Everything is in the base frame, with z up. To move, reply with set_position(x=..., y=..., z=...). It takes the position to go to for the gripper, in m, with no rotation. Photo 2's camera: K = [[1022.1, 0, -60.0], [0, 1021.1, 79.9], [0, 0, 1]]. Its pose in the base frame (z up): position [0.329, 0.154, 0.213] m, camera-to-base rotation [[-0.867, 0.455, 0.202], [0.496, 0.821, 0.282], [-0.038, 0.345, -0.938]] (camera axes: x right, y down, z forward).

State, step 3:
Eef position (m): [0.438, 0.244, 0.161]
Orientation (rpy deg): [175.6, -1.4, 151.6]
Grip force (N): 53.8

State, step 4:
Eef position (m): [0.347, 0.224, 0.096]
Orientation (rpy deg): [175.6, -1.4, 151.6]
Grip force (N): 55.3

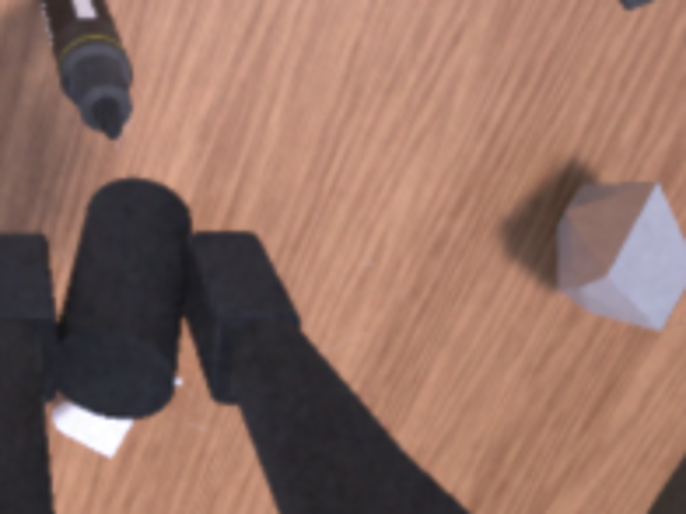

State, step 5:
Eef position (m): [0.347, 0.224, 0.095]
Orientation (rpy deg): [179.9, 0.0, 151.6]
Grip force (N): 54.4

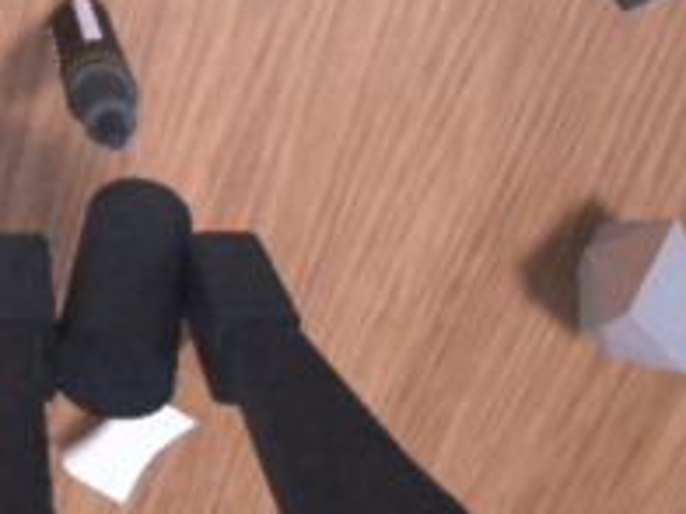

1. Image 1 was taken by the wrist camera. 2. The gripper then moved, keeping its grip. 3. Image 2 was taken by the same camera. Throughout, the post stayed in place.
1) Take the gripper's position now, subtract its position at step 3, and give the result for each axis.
[-0.091, -0.020, -0.066]

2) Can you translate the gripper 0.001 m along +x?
set_position(x=0.348, y=0.224, z=0.095)

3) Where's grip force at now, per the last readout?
54.4 N
